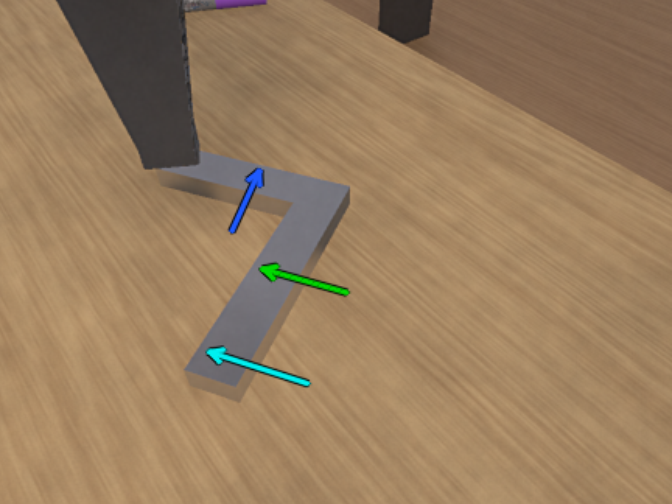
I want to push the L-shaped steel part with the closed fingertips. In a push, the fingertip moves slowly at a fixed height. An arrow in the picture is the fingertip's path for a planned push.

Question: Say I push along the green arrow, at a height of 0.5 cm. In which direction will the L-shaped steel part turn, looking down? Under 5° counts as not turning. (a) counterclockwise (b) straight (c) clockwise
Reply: c
